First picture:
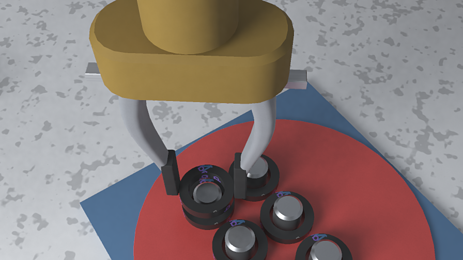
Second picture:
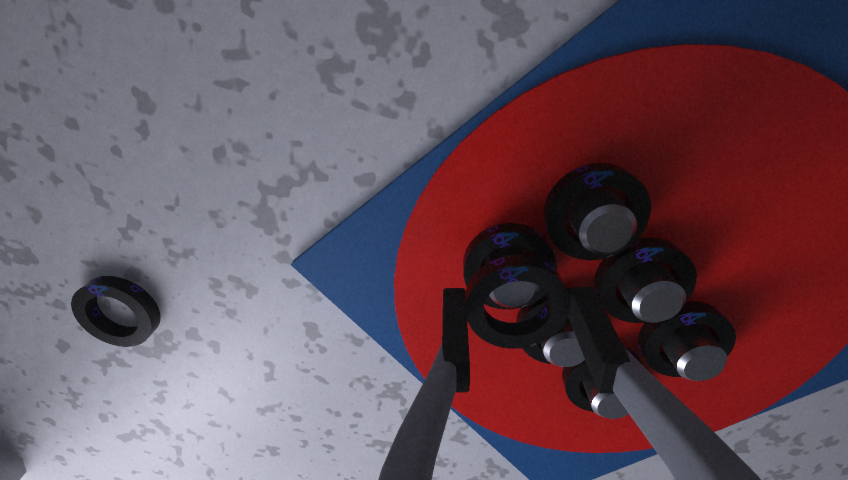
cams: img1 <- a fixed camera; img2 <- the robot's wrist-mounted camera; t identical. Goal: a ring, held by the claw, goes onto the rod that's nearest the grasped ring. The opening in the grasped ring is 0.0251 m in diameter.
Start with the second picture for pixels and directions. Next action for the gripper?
Move the ring 1.9 mm toward the camera. Then guide it straight on.
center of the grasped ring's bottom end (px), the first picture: (207, 193)
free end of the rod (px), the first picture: (207, 192)
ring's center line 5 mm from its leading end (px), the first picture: (206, 190)
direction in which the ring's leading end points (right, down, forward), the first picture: [0.01, 0.58, 0.81]
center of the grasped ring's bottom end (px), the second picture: (514, 297)
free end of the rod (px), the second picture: (513, 290)
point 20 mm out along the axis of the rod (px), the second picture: (521, 323)
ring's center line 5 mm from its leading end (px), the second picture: (516, 304)
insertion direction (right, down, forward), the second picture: [0.05, -0.47, 0.88]
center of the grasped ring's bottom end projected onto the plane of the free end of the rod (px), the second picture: (513, 294)
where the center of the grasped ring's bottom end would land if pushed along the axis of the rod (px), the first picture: (207, 195)
